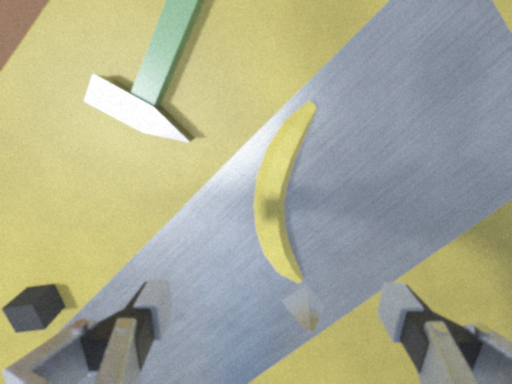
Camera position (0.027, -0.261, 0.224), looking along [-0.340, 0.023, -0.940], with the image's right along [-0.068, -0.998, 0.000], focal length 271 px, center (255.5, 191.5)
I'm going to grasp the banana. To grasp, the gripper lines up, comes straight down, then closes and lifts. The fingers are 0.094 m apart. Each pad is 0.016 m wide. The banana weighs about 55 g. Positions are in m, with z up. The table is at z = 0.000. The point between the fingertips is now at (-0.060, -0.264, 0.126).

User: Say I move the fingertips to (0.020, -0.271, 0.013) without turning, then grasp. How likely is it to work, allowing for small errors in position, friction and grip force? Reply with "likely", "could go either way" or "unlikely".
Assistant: unlikely

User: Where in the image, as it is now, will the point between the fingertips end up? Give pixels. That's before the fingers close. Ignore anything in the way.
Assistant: (269, 102)

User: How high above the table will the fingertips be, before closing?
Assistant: 0.013 m

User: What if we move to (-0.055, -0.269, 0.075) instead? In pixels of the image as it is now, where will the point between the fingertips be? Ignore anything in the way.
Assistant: (277, 232)

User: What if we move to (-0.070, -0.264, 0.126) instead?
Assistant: (276, 314)

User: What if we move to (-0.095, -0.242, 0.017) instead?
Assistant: (243, 242)

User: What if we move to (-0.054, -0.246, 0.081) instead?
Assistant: (240, 238)
